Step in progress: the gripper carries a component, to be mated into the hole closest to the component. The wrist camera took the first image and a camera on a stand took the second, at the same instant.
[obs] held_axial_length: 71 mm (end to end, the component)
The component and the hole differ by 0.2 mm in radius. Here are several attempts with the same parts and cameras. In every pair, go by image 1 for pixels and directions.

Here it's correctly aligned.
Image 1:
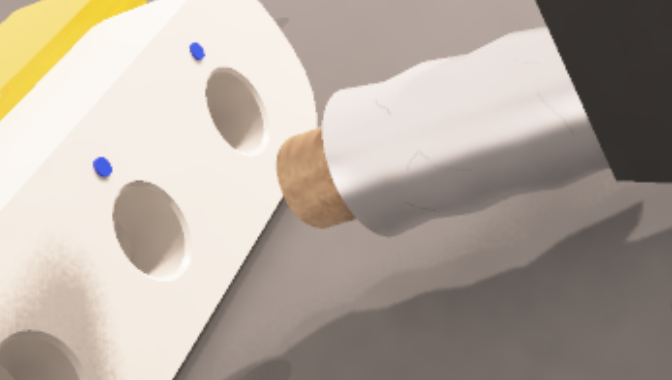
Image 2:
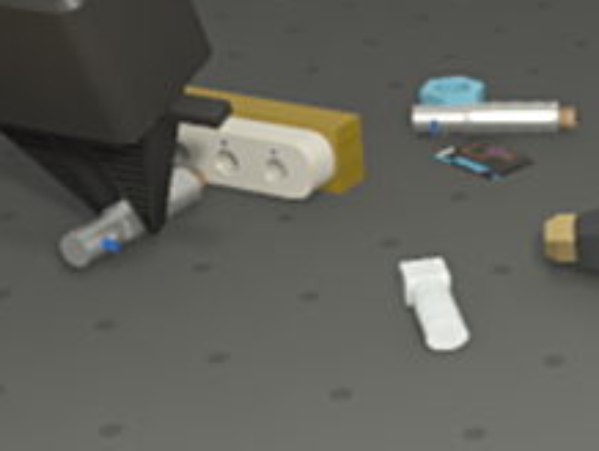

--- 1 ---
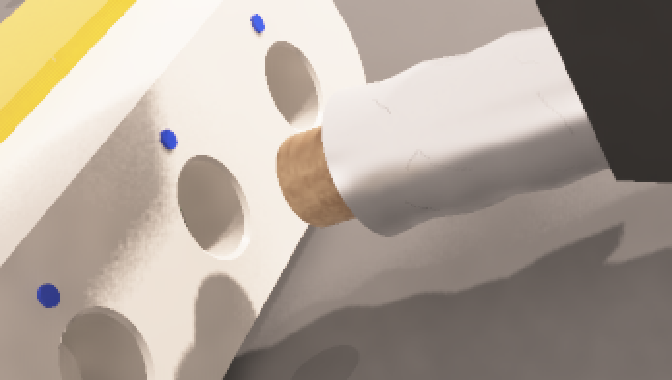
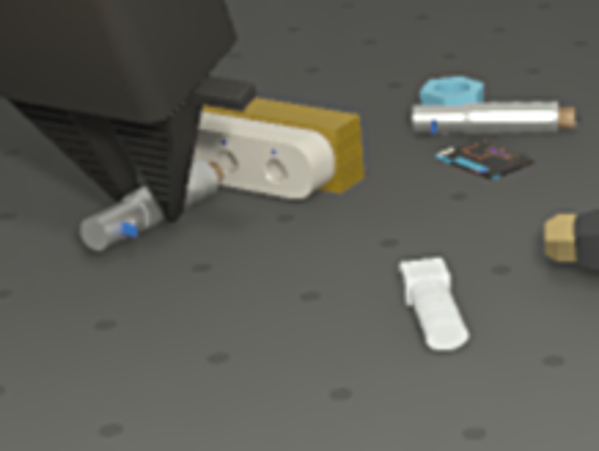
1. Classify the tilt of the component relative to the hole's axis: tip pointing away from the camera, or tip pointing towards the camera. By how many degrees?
Away, 1.2 degrees

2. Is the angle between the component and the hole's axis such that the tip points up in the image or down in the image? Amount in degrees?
Down, 2.2 degrees

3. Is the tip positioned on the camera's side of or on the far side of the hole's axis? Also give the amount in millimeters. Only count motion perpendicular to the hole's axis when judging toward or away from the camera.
Far side, 1.4 mm

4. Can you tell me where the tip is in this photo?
[306, 182]

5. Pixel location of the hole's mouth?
[215, 207]

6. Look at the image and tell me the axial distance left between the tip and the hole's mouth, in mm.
9.8 mm

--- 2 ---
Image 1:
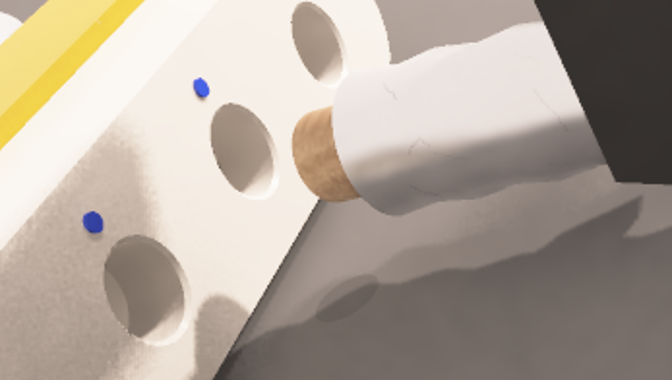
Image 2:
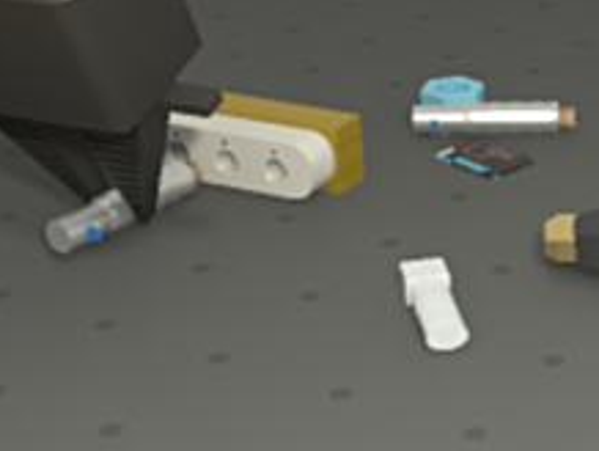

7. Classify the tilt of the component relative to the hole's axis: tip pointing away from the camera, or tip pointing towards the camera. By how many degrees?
Away, 5.1 degrees

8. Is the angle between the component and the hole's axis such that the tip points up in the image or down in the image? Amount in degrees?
Up, 2.3 degrees

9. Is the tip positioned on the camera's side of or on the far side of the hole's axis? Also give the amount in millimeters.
Camera's side, 5.8 mm

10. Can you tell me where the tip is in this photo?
[323, 157]

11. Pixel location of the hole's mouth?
[246, 151]

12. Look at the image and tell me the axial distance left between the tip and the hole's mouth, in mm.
12.6 mm
